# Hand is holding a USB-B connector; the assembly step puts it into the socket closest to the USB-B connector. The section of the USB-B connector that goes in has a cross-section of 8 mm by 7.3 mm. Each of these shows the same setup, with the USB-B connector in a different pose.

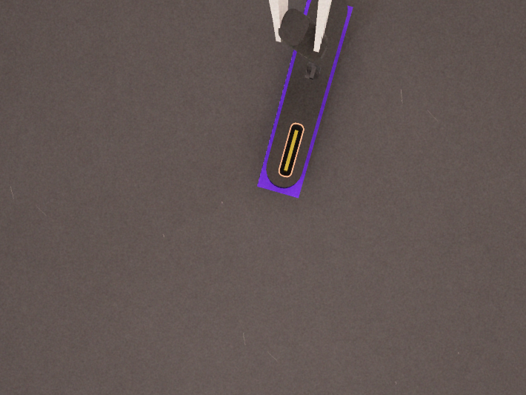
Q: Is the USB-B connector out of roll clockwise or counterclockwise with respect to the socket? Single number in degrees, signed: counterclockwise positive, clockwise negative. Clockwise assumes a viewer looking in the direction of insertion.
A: -17

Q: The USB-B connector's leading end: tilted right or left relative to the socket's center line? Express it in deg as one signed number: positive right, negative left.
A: 16

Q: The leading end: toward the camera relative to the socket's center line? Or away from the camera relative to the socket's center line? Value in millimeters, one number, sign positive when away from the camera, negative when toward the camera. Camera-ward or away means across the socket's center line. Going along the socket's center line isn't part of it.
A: 4.5

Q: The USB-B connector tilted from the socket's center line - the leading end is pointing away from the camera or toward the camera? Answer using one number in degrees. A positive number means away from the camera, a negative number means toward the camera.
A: 15
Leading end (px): [318, 49]
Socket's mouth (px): [313, 71]
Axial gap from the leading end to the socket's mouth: 17.8 mm

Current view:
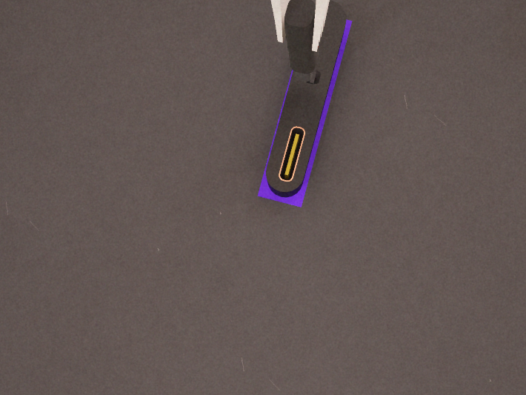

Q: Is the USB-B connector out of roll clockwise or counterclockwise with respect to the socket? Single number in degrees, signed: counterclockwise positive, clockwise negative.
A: -1

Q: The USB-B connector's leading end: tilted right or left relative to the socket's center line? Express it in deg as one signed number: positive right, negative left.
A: 5

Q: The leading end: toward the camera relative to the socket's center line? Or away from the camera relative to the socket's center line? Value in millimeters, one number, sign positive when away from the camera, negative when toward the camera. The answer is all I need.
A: -5.4

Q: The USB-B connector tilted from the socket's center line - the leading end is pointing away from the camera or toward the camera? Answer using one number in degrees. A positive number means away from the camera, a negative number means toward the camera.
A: -1
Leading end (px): [305, 74]
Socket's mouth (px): [313, 76]
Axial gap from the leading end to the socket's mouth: 11.9 mm

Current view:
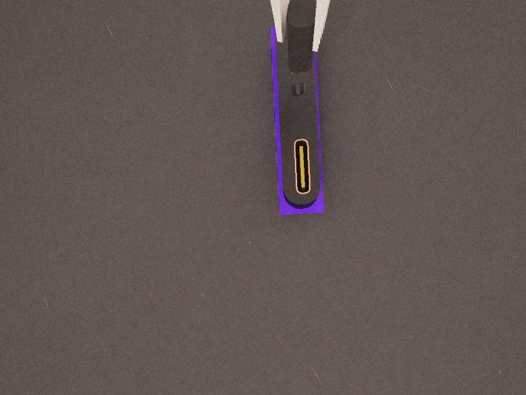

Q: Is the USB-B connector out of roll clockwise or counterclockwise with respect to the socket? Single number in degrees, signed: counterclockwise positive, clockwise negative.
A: 0

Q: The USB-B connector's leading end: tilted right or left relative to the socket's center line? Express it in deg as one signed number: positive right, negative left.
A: 0

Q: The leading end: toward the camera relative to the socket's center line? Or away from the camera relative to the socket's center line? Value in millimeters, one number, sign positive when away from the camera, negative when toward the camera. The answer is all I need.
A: -0.1

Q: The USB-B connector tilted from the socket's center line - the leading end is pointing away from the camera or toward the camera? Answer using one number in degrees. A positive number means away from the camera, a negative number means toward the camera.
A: 0
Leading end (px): [299, 72]
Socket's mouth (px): [298, 88]
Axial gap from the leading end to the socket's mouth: 16.9 mm

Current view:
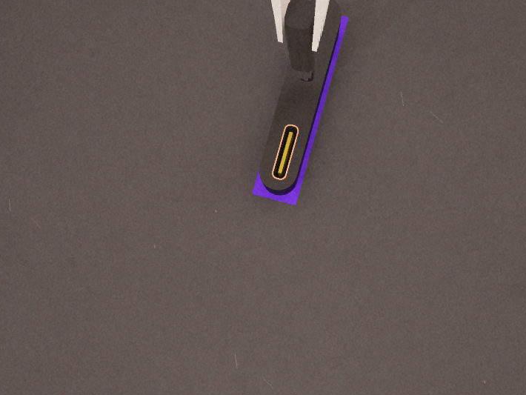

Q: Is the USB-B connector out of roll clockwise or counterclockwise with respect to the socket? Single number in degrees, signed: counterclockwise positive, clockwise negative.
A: 0

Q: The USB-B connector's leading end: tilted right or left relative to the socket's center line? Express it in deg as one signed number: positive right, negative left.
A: 3

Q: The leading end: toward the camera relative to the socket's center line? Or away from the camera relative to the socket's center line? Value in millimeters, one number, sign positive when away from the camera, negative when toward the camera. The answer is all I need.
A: -4.3

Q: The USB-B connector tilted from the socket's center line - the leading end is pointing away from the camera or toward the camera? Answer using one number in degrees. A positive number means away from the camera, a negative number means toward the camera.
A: 1
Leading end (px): [305, 71]
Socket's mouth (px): [307, 74]
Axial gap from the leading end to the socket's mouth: 11.0 mm

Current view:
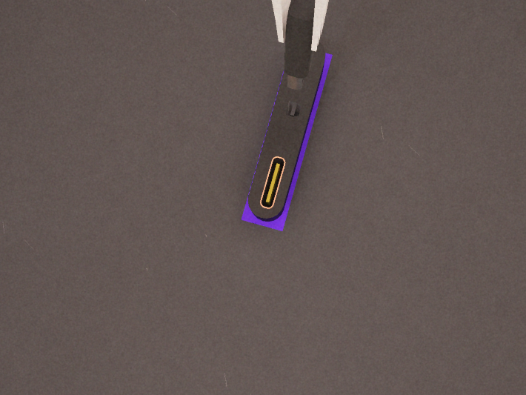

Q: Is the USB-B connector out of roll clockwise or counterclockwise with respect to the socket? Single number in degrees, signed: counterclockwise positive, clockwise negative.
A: -1

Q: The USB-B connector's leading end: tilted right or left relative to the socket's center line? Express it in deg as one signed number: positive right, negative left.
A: -3

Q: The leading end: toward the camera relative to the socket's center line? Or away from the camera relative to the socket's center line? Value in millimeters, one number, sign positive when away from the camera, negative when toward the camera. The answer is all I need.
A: 3.7

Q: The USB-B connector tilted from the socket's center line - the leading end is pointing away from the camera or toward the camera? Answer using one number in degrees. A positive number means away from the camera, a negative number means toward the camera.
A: -10
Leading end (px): [296, 83]
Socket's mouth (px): [293, 109]
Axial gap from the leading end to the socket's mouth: 23.8 mm

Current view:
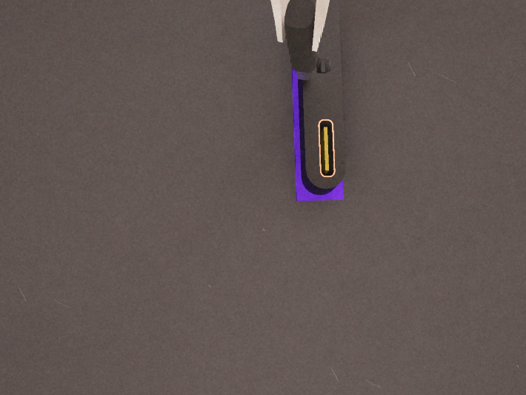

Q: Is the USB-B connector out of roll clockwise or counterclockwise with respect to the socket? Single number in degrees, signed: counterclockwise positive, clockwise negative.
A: -14

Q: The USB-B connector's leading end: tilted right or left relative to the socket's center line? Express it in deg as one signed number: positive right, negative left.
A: 12

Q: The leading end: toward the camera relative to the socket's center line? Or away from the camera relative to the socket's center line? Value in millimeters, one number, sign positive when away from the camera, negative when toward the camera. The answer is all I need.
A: -9.1

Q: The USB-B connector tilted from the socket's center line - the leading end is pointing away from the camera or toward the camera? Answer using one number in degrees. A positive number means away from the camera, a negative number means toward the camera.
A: 5
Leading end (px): [306, 72]
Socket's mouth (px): [323, 65]
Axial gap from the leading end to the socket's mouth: 3.6 mm

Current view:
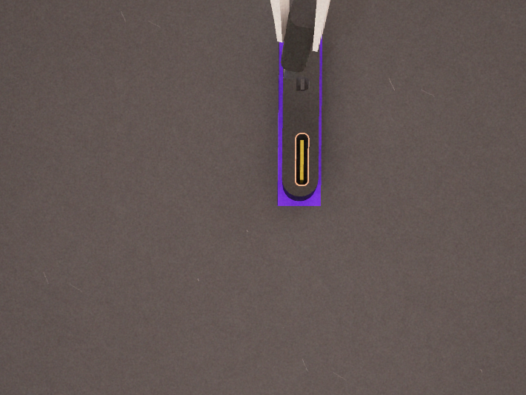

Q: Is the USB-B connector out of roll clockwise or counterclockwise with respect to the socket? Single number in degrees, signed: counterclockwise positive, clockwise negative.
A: -6

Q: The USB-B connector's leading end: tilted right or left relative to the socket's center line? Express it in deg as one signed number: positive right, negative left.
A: -7

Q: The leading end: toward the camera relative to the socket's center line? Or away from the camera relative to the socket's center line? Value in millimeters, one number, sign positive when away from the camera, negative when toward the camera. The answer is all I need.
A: -5.8

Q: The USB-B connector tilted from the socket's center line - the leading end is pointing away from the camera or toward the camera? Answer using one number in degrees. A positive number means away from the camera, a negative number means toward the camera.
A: 0
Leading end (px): [290, 72]
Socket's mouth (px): [302, 83]
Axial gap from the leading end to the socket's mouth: 23.6 mm

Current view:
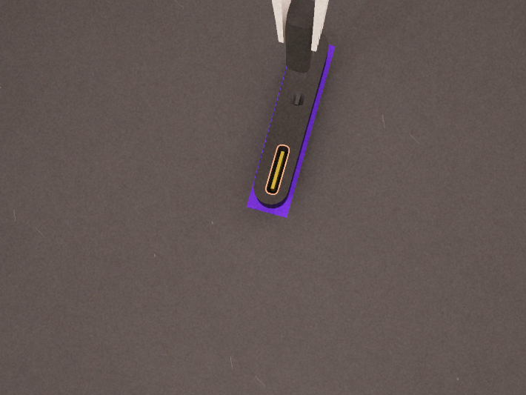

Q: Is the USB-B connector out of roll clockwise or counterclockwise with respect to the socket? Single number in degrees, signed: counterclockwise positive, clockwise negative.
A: 0

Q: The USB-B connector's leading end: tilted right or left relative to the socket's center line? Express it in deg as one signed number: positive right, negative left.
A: 0

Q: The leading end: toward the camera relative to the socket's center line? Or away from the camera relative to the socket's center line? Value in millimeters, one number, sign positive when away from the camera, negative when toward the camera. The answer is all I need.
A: 0.0

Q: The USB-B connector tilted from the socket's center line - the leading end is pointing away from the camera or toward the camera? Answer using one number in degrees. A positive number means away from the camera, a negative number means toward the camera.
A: 0
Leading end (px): [299, 72]
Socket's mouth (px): [297, 98]
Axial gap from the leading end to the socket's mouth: 29.9 mm
